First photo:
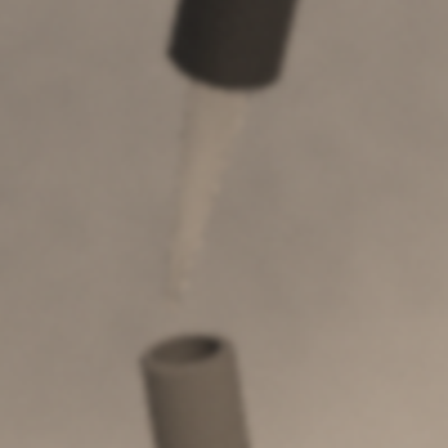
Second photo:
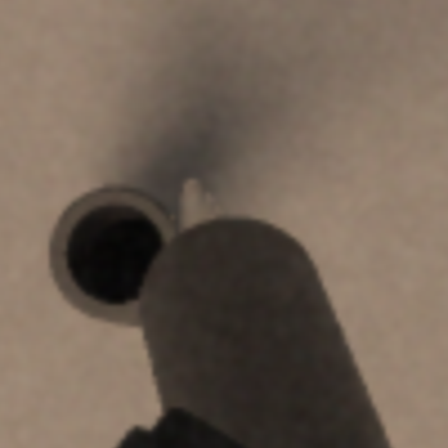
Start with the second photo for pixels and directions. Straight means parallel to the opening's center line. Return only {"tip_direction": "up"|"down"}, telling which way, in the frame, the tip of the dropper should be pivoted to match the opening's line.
{"tip_direction": "down"}

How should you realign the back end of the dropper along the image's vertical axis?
Tilt it up

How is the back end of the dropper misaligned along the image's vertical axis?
Tilted down

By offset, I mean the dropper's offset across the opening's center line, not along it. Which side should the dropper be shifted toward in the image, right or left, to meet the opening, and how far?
Left, 5.6 mm

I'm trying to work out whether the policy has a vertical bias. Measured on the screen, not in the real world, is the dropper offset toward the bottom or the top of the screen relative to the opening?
Top

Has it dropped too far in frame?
No

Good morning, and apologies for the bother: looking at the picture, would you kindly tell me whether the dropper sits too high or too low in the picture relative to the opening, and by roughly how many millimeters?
Too high, by 4.6 mm

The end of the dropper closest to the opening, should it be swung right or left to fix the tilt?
It should be swung right.
